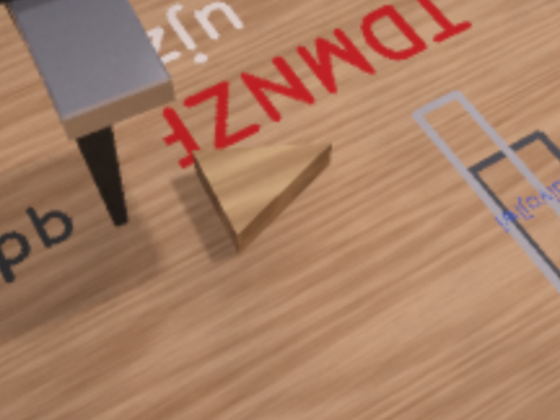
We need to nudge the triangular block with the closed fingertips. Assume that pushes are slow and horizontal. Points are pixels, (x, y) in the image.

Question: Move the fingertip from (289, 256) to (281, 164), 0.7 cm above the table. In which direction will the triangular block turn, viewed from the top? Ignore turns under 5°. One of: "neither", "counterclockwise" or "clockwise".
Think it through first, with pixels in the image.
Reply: In the image, it goes mostly up.
The center of mass is at (254, 186).
The push's line passes right of the center of mass.
Pushing up, right of the center of mass, turns it counterclockwise.
Answer: counterclockwise
